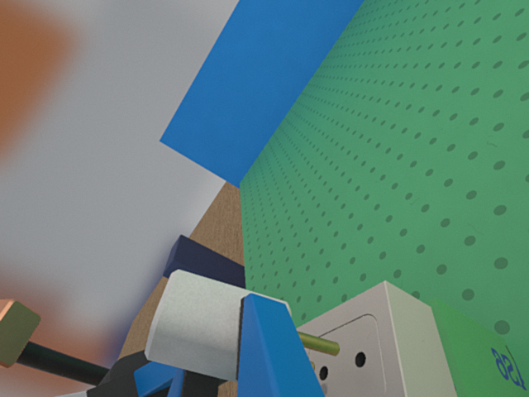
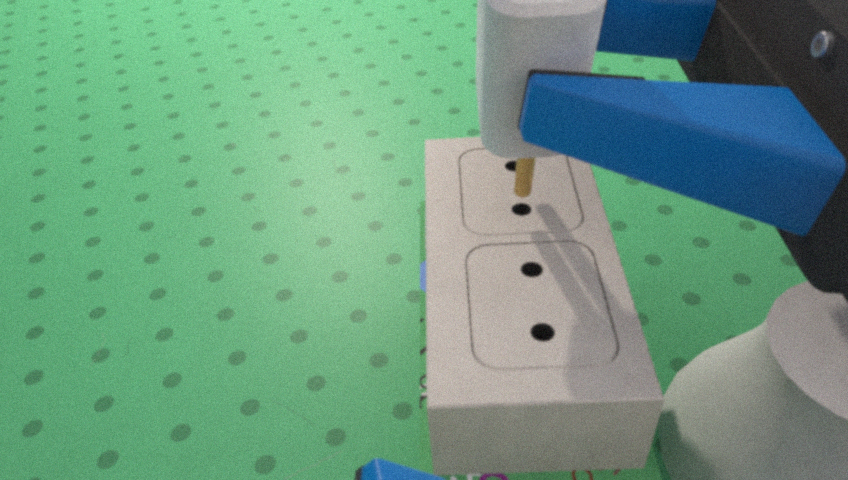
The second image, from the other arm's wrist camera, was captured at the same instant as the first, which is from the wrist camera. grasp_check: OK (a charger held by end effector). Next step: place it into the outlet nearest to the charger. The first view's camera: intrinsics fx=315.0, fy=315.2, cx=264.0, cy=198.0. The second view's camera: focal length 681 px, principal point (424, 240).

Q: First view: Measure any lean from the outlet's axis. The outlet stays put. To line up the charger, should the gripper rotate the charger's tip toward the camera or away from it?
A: Rotate the tip 12° away from the camera.
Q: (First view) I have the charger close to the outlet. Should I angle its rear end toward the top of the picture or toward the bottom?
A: Top
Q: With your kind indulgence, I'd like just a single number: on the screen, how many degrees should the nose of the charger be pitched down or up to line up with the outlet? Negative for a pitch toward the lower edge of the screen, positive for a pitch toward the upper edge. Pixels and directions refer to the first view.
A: -8°
